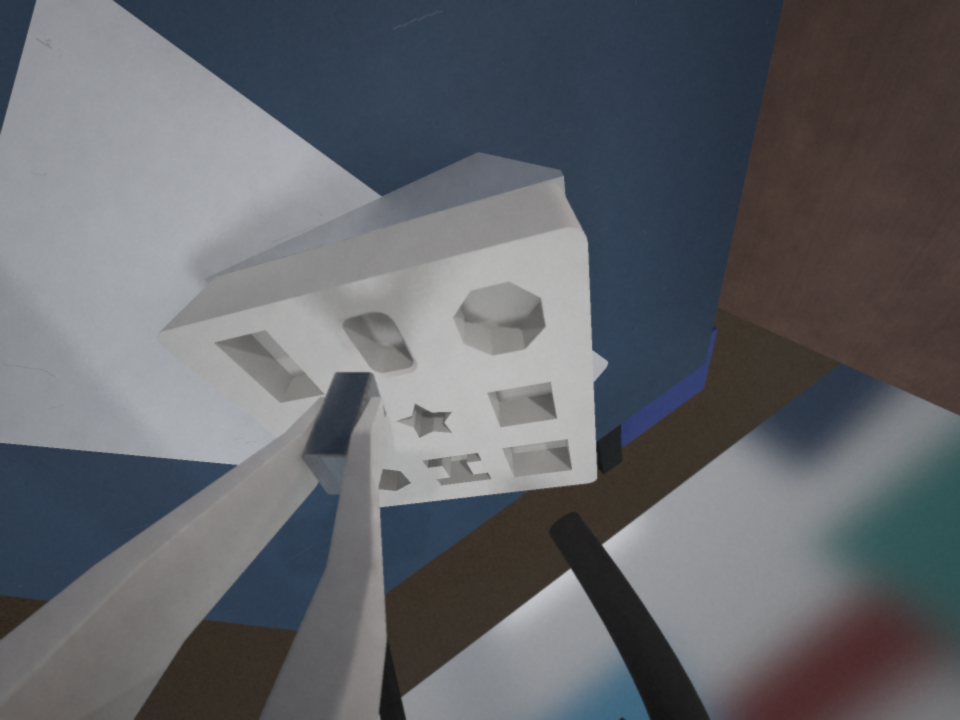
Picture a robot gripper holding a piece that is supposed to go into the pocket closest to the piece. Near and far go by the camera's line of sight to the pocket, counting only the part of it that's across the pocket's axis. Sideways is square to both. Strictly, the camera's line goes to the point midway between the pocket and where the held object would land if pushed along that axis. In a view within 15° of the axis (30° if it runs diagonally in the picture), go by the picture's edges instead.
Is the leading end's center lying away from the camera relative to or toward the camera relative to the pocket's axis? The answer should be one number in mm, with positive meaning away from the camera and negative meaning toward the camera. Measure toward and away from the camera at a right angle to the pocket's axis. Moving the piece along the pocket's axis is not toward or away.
+1.4

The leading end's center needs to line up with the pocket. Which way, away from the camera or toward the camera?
Toward

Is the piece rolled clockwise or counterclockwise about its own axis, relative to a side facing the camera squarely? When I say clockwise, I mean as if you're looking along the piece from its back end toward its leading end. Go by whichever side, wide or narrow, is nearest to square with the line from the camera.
Counterclockwise

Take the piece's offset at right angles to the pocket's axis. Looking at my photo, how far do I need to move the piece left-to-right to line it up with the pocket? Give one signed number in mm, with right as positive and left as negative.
+1.2 mm

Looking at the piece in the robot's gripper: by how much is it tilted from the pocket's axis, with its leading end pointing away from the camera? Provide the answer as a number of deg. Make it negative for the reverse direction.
0

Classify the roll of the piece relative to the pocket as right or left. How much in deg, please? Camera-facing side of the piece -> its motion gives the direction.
Right, 15°
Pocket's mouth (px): (379, 348)
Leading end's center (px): (362, 394)
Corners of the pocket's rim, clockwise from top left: (335, 324), (384, 312), (416, 369), (374, 377)
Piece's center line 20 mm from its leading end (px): (349, 436)
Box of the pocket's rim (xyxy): [335, 312, 416, 377]
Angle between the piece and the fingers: 21°
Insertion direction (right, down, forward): [0.00, -0.71, 0.71]
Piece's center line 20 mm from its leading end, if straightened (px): (349, 436)
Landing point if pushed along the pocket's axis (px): (375, 349)
